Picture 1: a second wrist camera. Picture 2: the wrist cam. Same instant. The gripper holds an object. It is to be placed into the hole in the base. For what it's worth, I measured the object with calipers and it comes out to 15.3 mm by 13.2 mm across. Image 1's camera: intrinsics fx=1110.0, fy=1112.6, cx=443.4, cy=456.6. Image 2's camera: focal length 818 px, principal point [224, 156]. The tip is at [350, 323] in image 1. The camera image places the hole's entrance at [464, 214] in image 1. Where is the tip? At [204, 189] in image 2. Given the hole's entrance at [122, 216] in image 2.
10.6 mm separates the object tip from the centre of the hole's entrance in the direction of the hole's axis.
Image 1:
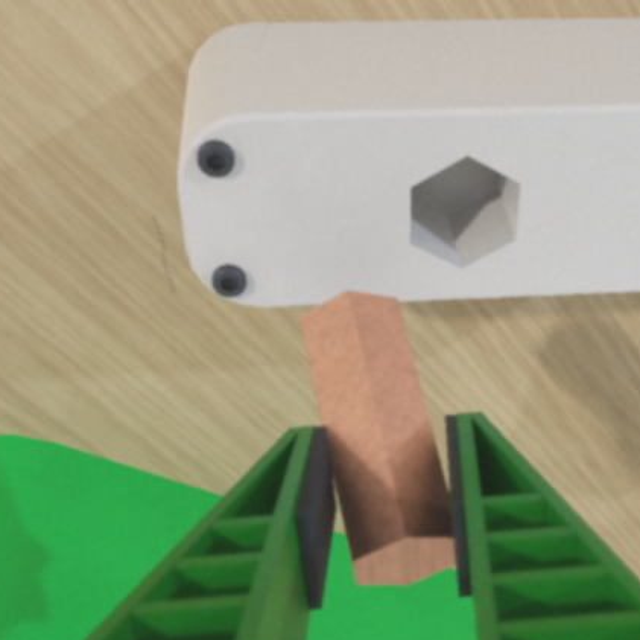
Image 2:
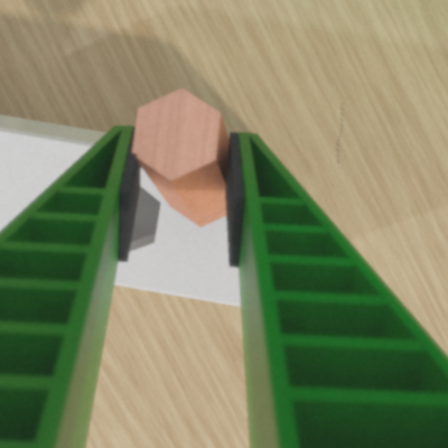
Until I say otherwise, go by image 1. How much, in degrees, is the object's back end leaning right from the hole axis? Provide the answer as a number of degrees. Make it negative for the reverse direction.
4
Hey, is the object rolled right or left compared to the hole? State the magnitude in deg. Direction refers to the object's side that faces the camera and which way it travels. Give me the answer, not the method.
5° left
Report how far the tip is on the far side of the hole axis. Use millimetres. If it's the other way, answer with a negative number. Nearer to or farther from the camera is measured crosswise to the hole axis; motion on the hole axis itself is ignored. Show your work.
Image 1: tip at [350, 323], hole at [464, 214]
Image 2: tip at [204, 189], hole at [122, 216]
Let g be the gap along the axis, d the offset away from image 1's camera, and s the offset to the right in image 1
s ≈ -18.2 mm
In image 1 it looks 9.5 mm out along the axis: 0.5 g + 0.86 d + 0.1 s = 9.5
In image 2 it looks -15.1 mm out along the axis: 0.22 g - 0.68 d + 0.7 s = -15.1
Solving: g = 10.7 mm, d = 6.9 mm
So: 6.9
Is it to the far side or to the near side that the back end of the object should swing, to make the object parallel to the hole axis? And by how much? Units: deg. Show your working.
Tip at [350, 323]
30 mm back along its center line: [397, 520]
If it were straight, that would be at [367, 470]
The difference has a component of 67.3 px to the far side
At about 6.11 px/mm, that's 67.3 / 6.11 = 11.0 mm
Its back end leans asin(11.0 / 30) = 22° that way, so its tip points to the near side
So: 22° to the near side
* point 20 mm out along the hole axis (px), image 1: [487, 293]
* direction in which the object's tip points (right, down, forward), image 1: [-0.23, -0.86, 0.45]
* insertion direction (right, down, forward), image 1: [-0.13, -0.65, 0.74]
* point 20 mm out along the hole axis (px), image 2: [105, 233]
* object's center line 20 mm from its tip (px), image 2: [190, 161]
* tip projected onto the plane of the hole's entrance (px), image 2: [207, 183]
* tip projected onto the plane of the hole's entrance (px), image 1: [346, 281]
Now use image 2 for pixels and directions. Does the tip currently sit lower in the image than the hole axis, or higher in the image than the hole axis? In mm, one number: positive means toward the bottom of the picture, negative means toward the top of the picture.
-7.2
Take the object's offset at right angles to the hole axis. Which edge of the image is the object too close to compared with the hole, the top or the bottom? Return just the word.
top
